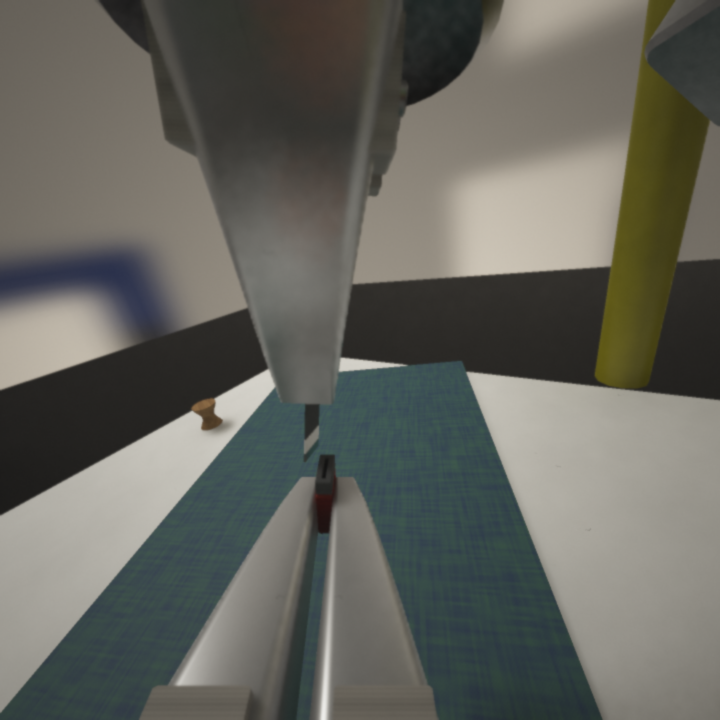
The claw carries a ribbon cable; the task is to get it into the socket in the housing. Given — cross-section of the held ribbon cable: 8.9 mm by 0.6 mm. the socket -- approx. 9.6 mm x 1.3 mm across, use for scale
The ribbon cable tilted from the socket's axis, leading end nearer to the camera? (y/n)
no

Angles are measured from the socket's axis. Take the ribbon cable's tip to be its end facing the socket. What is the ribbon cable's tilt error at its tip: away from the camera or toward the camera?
The tip is off by 6.2° away from the camera.

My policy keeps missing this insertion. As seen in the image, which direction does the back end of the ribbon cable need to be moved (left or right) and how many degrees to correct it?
Left, 4.6 degrees

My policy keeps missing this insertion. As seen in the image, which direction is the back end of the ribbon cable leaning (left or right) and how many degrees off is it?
Right, 4.6 degrees

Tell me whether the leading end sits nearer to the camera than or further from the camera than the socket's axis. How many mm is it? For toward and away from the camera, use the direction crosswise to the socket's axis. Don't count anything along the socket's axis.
further, 7.2 mm

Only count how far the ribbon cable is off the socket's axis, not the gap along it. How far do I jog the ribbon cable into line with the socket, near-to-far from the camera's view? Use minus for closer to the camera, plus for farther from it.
-7.2 mm

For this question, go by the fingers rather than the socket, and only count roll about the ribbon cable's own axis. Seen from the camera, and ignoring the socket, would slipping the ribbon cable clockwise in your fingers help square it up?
No

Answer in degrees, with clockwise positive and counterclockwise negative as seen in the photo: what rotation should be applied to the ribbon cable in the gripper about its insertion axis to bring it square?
-22.1°

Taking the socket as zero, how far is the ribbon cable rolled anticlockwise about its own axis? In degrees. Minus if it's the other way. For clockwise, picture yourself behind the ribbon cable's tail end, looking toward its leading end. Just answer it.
-22.3

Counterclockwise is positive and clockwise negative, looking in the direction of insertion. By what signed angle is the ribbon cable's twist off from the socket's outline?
-22.3°

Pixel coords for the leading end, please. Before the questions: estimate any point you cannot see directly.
(311, 453)

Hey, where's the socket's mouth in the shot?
(325, 467)

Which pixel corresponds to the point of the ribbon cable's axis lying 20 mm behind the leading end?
(312, 408)

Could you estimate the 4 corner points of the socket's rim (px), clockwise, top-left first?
(325, 457), (328, 457), (325, 477), (321, 477)

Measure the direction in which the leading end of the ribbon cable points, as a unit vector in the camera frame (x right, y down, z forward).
[-0.10, 0.88, 0.46]

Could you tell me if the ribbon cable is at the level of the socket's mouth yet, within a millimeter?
yes

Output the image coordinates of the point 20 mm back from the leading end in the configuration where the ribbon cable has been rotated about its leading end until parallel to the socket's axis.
(307, 405)

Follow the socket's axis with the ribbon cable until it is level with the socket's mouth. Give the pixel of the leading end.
(311, 454)
